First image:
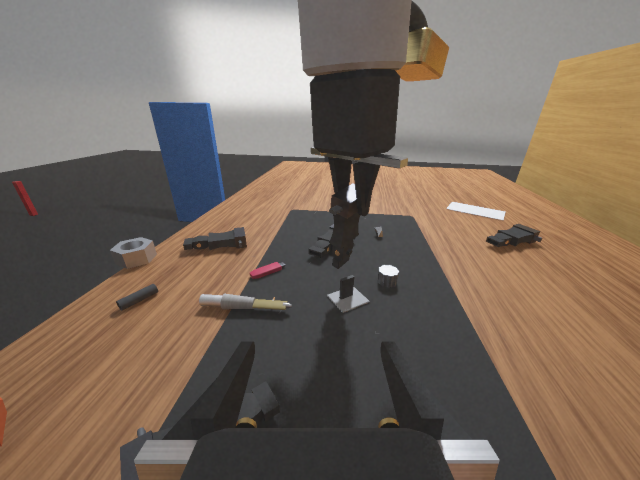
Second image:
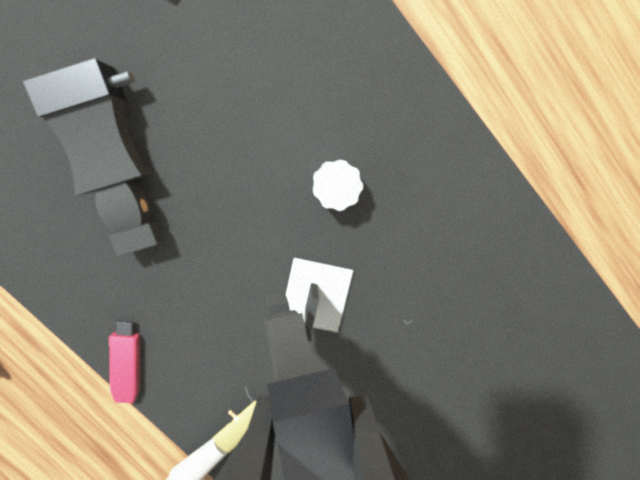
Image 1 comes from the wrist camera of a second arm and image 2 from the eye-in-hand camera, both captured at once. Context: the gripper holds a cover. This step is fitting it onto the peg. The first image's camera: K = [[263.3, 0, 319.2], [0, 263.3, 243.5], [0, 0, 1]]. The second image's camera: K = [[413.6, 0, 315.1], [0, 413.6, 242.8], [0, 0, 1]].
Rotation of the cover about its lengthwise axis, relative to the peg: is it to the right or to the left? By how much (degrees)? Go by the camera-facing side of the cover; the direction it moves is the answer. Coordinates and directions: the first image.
Right, 21 degrees
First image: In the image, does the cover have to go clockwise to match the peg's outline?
Yes.
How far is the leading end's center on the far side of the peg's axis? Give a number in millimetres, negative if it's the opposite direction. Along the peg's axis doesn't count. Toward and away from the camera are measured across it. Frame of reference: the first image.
12
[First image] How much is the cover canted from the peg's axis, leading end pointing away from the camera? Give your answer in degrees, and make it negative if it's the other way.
11
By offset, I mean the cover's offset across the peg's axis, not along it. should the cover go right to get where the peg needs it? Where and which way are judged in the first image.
yes
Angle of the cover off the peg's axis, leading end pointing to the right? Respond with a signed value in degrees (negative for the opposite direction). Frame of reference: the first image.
-4
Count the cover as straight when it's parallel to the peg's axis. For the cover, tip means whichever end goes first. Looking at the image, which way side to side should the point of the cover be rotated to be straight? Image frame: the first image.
Right
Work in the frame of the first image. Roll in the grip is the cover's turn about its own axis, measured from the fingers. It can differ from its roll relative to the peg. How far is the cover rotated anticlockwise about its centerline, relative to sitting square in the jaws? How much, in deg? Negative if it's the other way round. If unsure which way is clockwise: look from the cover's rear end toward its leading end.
8
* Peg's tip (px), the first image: (347, 277)
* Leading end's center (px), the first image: (340, 262)
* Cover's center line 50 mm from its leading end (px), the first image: (346, 221)
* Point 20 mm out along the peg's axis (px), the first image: (348, 260)
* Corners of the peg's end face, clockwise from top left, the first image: (340, 279), (352, 274), (354, 276), (342, 280)
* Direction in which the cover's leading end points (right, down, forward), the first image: [-0.06, 0.77, 0.63]
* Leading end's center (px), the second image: (279, 314)
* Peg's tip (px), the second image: (311, 314)
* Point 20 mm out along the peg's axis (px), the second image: (312, 333)
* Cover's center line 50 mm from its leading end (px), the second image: (299, 389)
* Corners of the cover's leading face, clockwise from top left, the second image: (265, 295), (285, 291), (292, 332), (273, 336)
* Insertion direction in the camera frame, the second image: [-0.03, -0.20, 0.98]
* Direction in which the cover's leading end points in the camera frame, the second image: [-0.20, -0.29, 0.93]
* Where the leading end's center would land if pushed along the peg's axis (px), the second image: (280, 306)
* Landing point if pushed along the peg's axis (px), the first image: (340, 270)
